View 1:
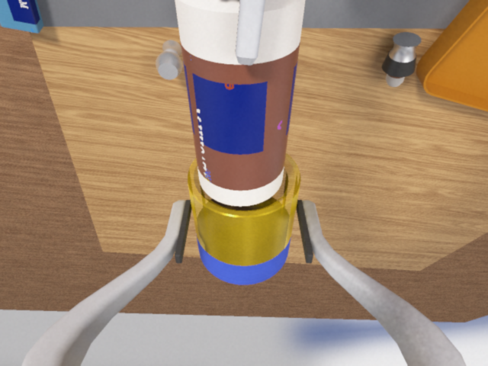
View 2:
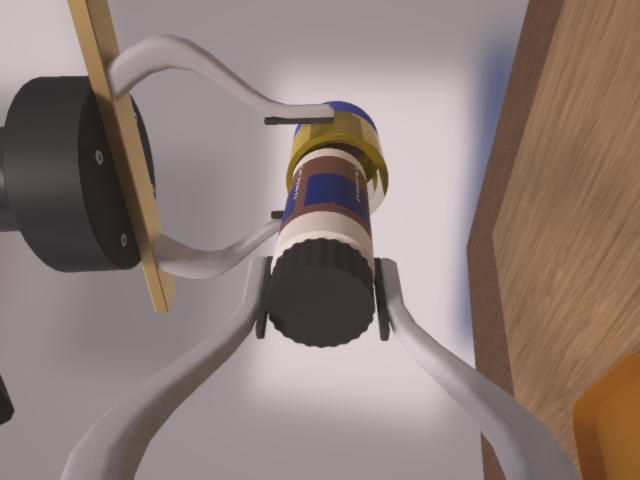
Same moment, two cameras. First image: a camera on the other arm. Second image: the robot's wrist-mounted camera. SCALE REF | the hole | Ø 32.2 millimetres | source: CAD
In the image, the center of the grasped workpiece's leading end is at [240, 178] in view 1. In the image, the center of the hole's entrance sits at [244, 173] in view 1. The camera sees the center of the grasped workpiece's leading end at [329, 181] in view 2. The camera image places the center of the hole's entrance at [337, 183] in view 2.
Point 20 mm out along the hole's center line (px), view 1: [244, 126]
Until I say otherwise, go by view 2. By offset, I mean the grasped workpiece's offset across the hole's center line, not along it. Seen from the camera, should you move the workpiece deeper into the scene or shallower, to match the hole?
Deeper
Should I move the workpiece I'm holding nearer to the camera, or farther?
I should move it farther.
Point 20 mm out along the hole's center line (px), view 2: [337, 208]
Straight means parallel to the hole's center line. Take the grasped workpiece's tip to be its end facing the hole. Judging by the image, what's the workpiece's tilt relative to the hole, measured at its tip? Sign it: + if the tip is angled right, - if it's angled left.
2°
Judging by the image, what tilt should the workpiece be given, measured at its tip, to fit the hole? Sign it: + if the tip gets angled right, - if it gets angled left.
-2°
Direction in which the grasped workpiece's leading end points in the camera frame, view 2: [0.05, -0.55, 0.83]
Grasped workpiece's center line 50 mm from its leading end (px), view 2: [324, 255]
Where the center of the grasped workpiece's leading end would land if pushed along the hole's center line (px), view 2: [329, 181]
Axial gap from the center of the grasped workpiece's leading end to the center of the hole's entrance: 0 mm
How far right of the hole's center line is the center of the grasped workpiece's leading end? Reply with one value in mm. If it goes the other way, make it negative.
-3
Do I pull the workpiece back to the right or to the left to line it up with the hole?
right
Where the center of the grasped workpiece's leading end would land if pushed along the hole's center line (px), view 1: [240, 179]
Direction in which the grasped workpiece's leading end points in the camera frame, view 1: [0.00, 0.69, 0.72]
